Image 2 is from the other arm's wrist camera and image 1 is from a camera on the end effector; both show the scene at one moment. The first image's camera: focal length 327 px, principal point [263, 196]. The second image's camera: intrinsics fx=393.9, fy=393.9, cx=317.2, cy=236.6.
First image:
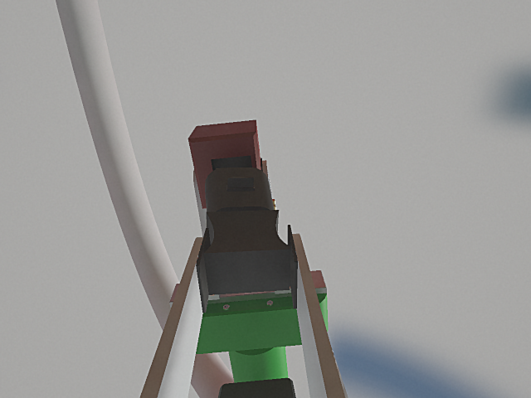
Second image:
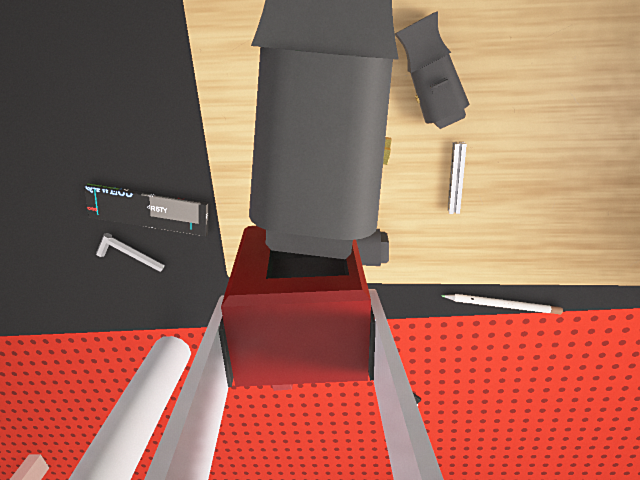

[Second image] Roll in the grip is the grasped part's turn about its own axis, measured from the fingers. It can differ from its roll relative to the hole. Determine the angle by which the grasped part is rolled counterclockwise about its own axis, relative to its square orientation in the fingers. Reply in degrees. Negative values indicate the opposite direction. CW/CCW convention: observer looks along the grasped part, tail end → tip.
-4
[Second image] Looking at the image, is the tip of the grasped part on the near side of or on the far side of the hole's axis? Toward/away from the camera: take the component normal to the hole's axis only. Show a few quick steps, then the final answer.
The second image: tip at [312, 237], hole at [307, 255]
The first image: tip at [236, 184], hole at [233, 175]
Let g be the gap along the axis, d the offset away from the second image's camera, and s the offset to the right in the second image
s ≈ 1.9 mm
In the second image it looks 5.7 mm out along the axis: 0.86 g + 0.51 d = 5.7
In the first image it looks 5.2 mm out along the axis: 0.39 g - 0.89 d - 0.26 s = 5.2
Solving: g = 8.3 mm, d = -2.8 mm
Final answer: near side
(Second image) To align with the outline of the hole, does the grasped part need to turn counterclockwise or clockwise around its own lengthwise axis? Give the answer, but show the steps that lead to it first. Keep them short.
Across its tip, its midline runs from [278, 233] to [346, 241]
Matched to the hole, that would run from [277, 235] to [346, 239]
So it's rolled about 8° clockwise
Final answer: counterclockwise
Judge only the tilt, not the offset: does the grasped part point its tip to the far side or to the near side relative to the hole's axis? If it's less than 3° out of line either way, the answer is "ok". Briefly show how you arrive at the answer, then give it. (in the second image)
If it were straight, the grasped part would be seen about 62° from end-on
It's seen about 62° from end-on
Its tail end leans 62 - 62 = 0°
Final answer: ok
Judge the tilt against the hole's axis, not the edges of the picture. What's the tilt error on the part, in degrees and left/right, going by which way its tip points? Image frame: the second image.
6° left
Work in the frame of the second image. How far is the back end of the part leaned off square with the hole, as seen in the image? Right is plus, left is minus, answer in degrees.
6°
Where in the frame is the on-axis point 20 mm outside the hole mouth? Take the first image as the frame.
[231, 188]
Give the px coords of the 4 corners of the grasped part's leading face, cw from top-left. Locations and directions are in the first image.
[218, 168], [254, 168], [253, 199], [219, 200]
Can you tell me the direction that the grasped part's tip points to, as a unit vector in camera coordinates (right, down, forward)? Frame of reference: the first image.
[-0.13, -0.43, 0.89]
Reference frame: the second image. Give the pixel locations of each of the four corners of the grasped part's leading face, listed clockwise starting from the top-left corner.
[284, 219], [347, 226], [345, 259], [271, 250]
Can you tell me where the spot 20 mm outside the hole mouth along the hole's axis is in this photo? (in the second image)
[304, 199]
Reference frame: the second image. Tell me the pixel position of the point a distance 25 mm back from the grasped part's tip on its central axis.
[318, 160]
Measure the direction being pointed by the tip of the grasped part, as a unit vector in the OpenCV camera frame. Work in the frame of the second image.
[-0.08, 0.88, 0.47]
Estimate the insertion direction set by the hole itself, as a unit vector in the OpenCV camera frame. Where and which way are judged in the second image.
[0.03, 0.88, 0.47]
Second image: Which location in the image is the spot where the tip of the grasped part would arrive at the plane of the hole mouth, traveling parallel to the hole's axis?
[313, 259]
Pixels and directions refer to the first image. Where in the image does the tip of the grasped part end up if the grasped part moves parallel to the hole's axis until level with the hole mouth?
[237, 179]
